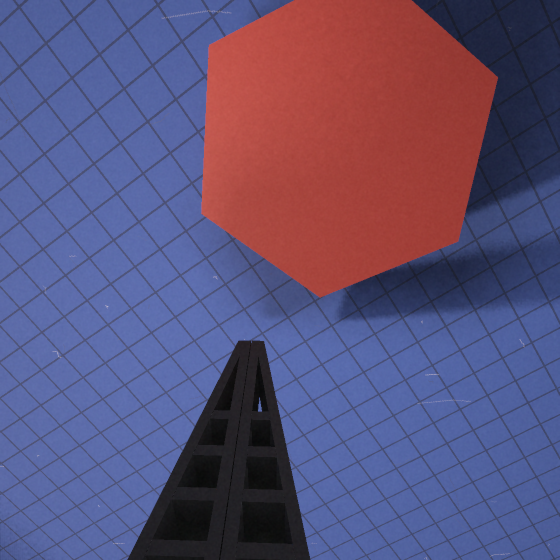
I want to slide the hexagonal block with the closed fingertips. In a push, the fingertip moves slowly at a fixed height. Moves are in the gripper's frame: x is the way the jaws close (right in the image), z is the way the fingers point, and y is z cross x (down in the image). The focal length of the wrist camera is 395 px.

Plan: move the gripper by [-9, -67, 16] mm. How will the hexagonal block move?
It slides, and turns clockwise by about 35° (seen from above).

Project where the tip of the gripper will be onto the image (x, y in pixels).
[212, 105]
